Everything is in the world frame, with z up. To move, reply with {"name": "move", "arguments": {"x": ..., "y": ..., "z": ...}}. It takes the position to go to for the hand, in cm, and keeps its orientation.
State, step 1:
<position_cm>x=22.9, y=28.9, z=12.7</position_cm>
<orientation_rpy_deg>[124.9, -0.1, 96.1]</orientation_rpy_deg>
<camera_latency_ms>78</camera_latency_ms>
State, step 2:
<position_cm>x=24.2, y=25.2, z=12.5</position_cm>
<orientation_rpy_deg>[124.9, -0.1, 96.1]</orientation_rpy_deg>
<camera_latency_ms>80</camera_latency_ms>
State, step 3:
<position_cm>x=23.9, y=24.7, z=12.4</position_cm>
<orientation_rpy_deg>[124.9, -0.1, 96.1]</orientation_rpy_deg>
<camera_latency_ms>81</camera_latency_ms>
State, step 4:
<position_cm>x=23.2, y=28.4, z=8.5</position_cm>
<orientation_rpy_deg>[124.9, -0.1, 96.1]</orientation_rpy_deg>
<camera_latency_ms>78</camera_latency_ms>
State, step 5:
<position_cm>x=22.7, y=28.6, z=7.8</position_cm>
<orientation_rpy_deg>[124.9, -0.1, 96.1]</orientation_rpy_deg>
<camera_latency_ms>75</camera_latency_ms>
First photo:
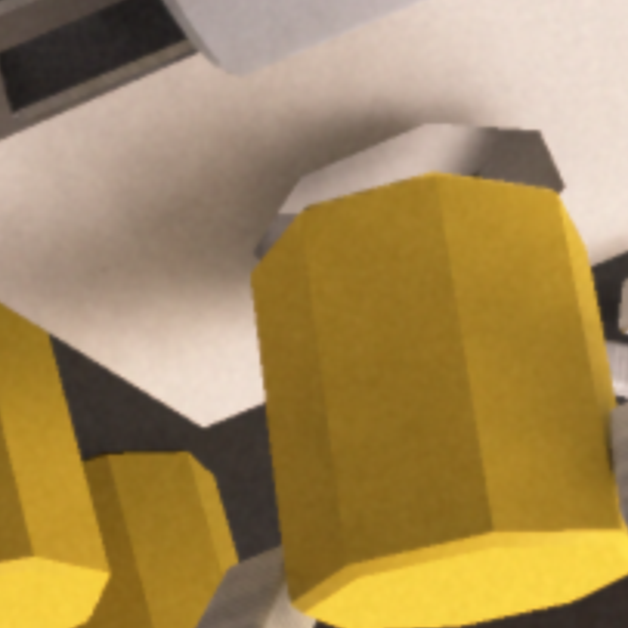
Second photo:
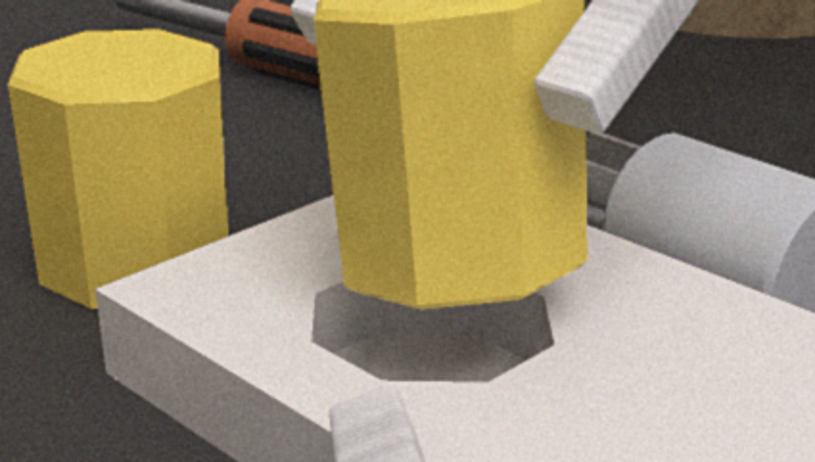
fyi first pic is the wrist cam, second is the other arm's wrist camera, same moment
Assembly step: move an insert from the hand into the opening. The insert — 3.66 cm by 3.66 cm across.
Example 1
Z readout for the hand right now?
7.8 cm
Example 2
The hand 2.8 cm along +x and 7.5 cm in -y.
{"name": "move", "arguments": {"x": 25.5, "y": 21.1, "z": 7.8}}
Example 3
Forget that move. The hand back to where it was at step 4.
{"name": "move", "arguments": {"x": 23.2, "y": 28.4, "z": 8.5}}
